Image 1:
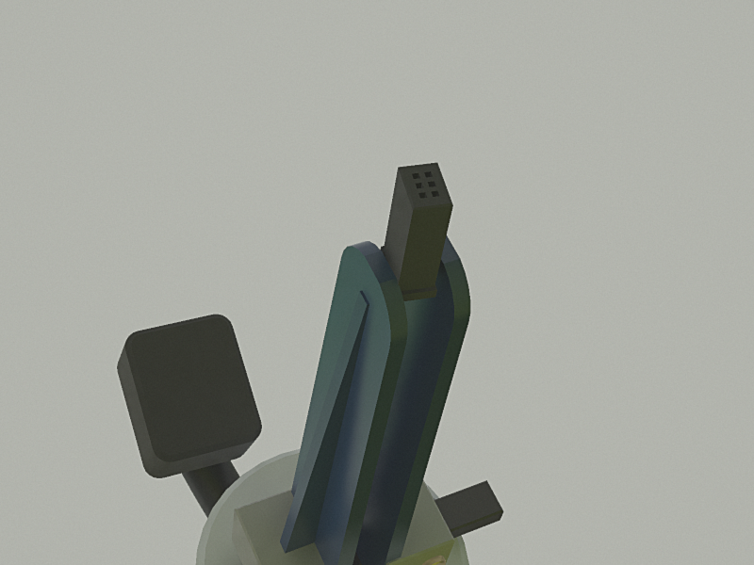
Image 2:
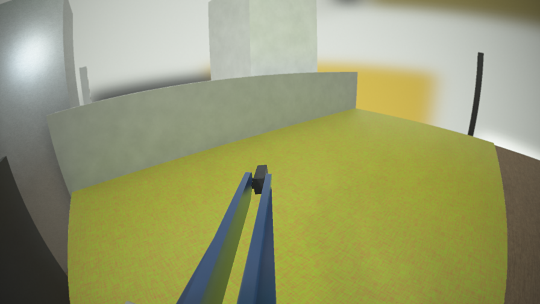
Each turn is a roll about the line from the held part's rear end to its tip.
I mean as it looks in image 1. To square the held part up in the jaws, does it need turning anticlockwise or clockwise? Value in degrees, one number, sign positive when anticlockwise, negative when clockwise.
11
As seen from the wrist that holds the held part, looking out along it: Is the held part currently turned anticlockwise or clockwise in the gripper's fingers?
Anticlockwise
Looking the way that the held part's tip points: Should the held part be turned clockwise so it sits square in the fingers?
Yes
